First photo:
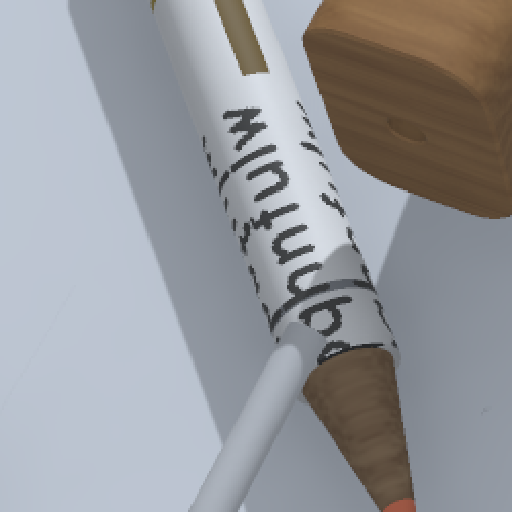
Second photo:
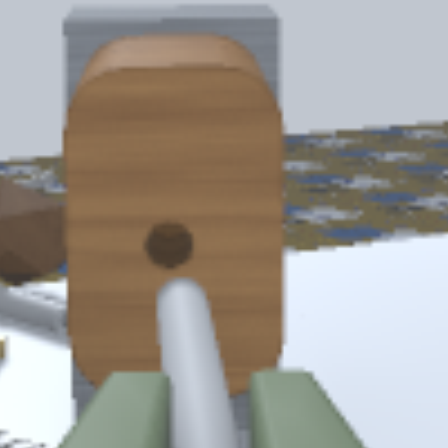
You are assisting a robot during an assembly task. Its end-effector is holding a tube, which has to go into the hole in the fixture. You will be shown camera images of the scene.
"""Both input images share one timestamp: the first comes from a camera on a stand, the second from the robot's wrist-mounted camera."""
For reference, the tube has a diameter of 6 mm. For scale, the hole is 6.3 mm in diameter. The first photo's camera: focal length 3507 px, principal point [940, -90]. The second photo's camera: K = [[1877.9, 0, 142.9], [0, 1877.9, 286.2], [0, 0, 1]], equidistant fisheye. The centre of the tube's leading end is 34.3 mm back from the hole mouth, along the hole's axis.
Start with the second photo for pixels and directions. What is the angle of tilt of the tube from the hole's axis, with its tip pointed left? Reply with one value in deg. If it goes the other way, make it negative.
1

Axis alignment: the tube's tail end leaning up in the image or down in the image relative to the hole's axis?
up

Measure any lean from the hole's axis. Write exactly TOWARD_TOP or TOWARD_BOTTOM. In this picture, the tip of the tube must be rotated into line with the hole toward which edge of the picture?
TOWARD_TOP

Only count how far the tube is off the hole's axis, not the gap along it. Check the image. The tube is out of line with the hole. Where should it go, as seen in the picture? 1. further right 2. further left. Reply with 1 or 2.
2
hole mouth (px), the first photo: [405, 131]
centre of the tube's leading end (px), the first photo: [307, 333]
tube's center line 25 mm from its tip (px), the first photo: [226, 485]
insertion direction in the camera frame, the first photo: [0.37, -0.79, 0.49]
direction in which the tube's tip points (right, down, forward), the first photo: [0.35, -0.78, 0.52]
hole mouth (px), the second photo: [169, 246]
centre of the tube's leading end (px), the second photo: [181, 302]
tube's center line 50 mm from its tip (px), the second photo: [198, 407]
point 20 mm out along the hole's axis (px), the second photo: [169, 276]
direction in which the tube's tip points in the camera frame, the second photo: [-0.01, -0.19, 0.98]
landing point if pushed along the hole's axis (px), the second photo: [179, 246]
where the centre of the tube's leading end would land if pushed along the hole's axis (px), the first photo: [414, 134]

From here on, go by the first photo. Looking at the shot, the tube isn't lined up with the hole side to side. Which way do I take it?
Left
